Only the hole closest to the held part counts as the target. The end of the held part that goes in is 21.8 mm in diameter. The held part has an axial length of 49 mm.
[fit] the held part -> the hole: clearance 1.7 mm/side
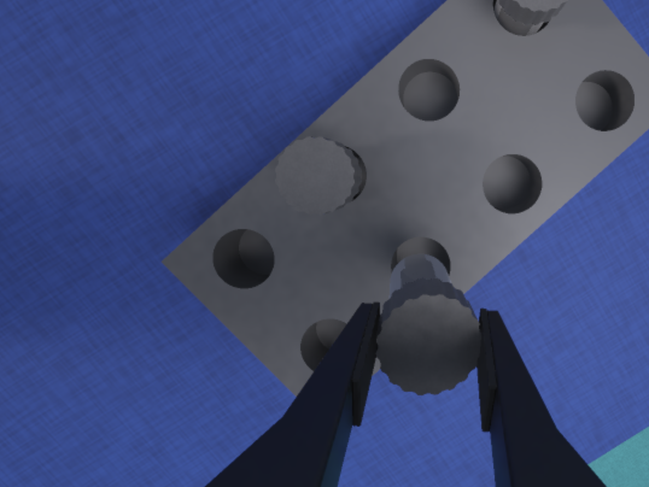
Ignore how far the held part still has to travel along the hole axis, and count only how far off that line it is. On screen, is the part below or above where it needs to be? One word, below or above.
below
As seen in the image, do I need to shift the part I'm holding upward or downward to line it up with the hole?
upward
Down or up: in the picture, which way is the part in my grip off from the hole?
down
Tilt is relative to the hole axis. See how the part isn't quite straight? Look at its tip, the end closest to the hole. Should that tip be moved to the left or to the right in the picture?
Right
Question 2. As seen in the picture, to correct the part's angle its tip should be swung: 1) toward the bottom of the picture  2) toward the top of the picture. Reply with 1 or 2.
1
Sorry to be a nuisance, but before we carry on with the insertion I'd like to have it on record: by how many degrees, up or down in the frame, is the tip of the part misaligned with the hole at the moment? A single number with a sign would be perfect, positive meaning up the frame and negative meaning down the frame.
+3°
